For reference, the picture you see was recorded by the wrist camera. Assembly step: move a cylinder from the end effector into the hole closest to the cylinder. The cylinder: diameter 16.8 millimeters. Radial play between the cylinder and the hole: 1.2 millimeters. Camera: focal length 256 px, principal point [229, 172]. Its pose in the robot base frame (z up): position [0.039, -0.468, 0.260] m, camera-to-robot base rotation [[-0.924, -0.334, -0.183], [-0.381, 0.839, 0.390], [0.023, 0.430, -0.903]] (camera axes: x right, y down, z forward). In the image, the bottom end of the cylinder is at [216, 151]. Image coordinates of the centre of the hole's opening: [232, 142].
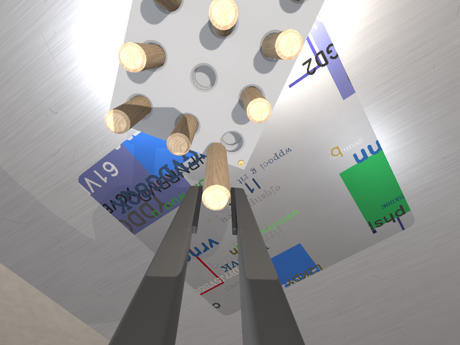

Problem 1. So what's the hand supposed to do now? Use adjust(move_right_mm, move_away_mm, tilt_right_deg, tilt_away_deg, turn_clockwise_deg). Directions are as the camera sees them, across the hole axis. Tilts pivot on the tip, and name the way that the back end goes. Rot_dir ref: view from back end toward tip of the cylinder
adjust(13.8, -4.2, -1, 2, 0)

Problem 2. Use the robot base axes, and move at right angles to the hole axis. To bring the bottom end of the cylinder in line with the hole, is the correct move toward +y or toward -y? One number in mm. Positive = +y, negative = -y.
-9

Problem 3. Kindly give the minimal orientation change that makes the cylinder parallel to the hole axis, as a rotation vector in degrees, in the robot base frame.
[-2, 0, 0]

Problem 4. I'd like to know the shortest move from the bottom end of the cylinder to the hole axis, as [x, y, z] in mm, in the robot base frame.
[-11.1, -9.2, 0.0]

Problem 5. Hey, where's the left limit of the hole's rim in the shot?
[221, 143]

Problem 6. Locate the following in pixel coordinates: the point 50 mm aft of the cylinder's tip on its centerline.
[216, 173]

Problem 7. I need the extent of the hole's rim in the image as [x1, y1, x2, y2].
[221, 132, 242, 152]

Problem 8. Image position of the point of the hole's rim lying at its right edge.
[242, 142]

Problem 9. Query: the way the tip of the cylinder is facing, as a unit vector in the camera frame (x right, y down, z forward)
[-0.04, -0.40, 0.92]

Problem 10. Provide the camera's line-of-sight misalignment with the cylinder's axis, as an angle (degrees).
19 degrees

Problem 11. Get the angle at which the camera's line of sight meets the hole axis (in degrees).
19 degrees

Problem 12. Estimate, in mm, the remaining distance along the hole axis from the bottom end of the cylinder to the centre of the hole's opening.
Unclear at this size: about 0 to 23 mm. A closer look would help.

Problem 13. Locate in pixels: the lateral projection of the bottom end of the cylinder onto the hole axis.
[232, 146]

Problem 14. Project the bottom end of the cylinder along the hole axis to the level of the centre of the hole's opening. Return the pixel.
[217, 147]
